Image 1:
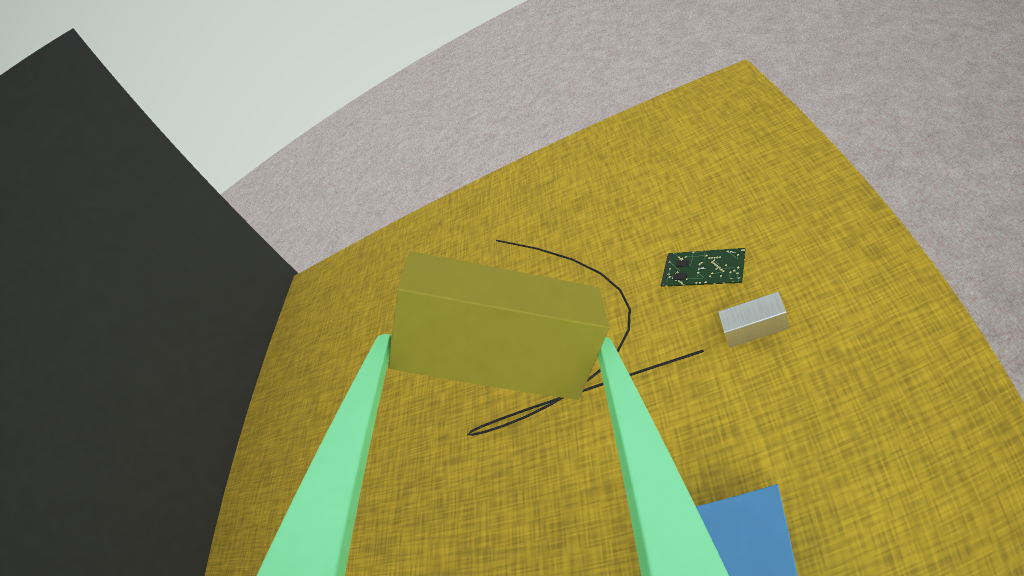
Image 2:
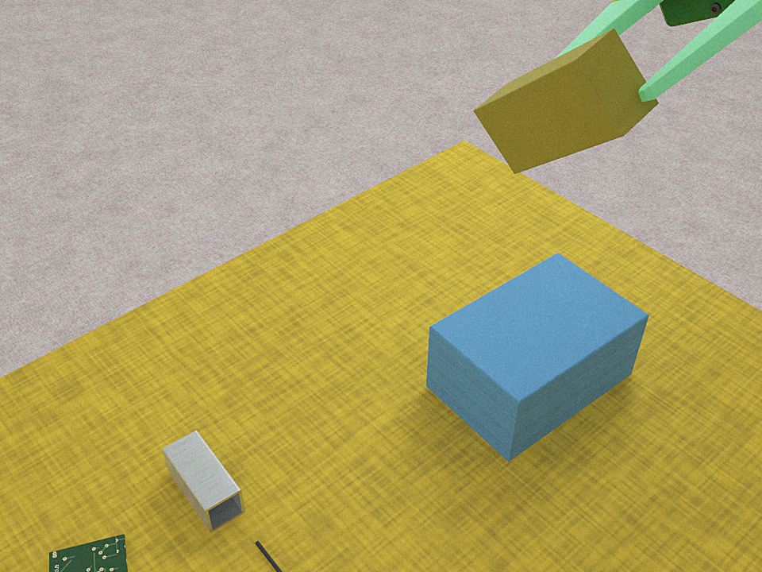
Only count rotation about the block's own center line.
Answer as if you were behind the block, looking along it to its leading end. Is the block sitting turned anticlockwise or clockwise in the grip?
clockwise

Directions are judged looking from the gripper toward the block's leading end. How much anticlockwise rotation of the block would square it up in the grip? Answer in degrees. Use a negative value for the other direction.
12

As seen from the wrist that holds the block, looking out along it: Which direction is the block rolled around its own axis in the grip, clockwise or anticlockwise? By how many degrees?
clockwise, 12°

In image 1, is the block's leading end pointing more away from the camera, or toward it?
away
